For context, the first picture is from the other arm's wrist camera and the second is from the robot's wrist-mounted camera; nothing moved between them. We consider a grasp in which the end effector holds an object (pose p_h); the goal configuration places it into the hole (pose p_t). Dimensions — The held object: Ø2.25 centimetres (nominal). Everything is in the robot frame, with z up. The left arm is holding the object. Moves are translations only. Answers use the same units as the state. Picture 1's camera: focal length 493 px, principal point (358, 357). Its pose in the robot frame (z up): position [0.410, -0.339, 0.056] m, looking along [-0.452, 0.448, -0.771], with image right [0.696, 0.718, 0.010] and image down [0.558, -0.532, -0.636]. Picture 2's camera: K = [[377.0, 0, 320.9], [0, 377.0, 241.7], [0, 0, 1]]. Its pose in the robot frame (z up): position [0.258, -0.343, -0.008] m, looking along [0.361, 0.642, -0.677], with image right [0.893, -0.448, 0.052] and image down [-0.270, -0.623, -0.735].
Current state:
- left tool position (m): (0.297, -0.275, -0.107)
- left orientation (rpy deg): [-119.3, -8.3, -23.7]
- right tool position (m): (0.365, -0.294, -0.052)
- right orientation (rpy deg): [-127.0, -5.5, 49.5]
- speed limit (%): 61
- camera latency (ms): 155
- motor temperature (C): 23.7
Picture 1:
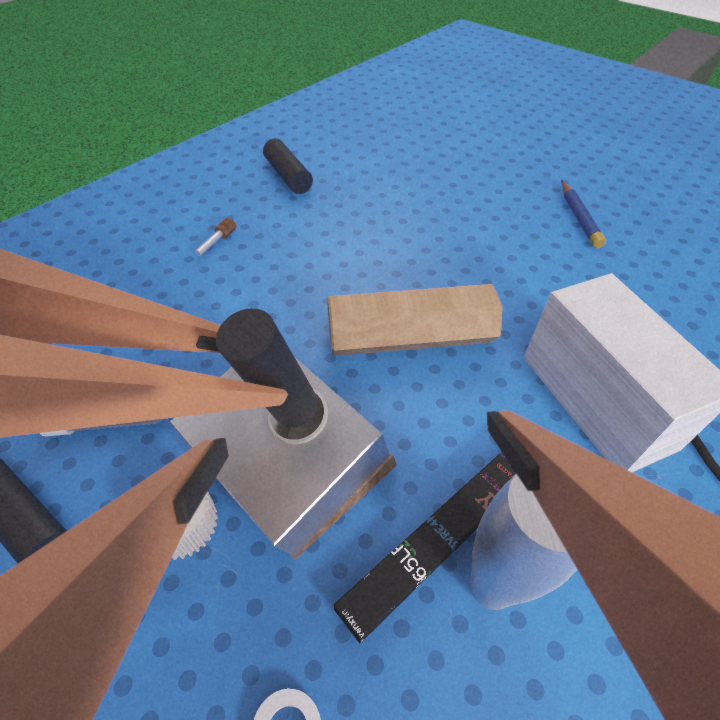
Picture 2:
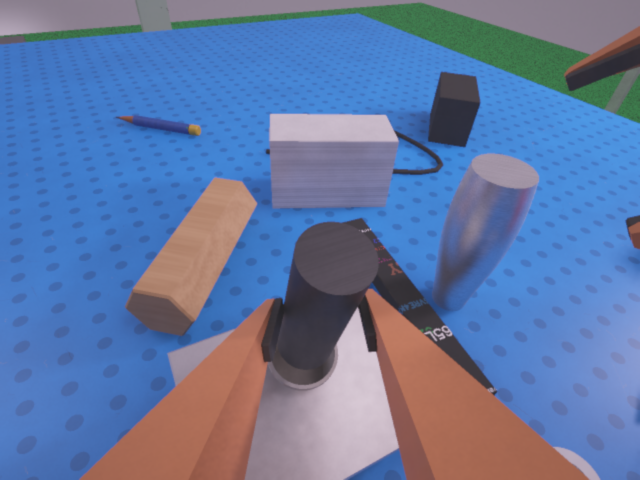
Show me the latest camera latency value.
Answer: 155 ms
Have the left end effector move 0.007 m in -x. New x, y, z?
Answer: (0.290, -0.275, -0.107)
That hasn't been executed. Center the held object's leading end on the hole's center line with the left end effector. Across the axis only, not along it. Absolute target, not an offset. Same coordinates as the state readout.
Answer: (0.297, -0.276, -0.107)
